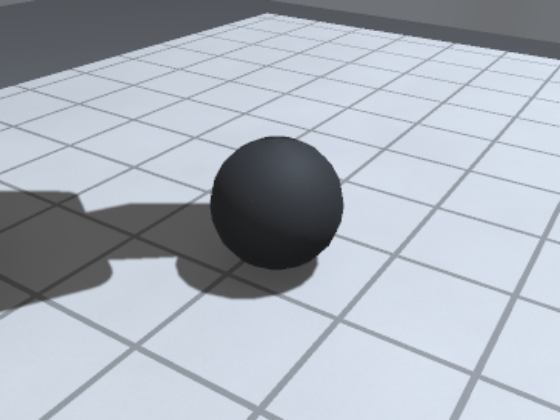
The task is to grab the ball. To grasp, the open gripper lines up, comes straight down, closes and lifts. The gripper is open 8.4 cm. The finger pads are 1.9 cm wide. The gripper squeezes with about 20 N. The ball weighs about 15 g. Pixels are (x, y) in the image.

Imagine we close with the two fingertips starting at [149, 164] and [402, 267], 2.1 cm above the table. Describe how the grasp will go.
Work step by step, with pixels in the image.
Way in: clear.
The fingers overlap it by 1.6 cm from their tips.
Width at the pads: 3.4 cm
Once gripped, the pads press on it about 10° from head-on.
Weight: about 15 g
Center of mass: [277, 202], 0.8 cm horizontally from the middle of where it's gripped
The pads can hold that.
Answer: It's held firmly, and lifts cleanly.
